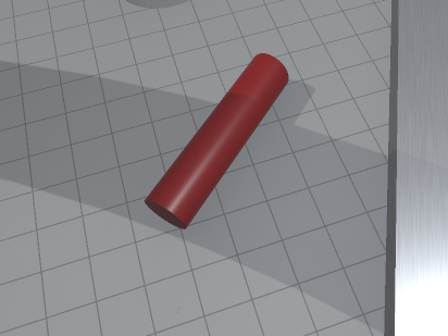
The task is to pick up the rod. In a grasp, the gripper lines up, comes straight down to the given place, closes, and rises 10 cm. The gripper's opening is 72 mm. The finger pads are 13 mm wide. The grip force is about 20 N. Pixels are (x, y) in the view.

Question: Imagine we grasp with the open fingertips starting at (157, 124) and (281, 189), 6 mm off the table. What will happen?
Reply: It's held firmly, and lifts cleanly.
